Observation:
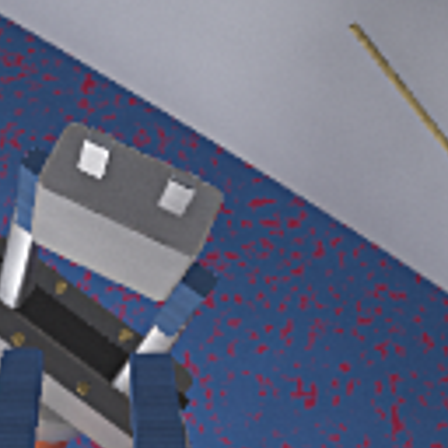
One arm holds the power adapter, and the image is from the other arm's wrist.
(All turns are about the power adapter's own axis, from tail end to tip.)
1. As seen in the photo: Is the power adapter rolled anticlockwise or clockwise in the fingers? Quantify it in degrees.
Anticlockwise, 12°

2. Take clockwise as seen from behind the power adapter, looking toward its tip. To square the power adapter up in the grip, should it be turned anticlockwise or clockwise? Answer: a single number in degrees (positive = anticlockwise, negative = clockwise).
12
